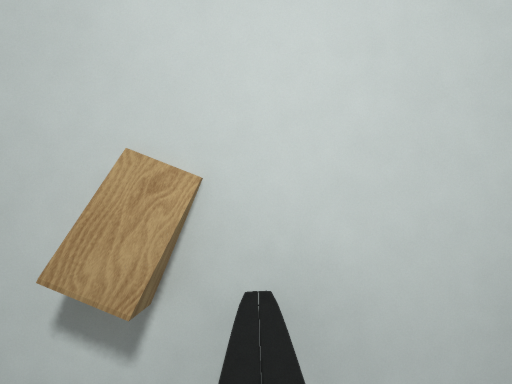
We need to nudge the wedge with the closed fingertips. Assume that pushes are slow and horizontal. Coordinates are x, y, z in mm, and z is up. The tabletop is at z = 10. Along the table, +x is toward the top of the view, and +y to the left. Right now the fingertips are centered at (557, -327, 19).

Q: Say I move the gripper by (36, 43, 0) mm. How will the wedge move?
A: It slides, and turns counterclockwise by about 20° (seen from above).

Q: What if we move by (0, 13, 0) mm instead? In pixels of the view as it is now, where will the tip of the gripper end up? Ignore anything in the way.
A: (229, 294)

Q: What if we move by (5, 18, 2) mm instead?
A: (218, 282)

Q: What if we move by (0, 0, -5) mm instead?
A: (258, 291)

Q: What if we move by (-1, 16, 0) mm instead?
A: (223, 297)
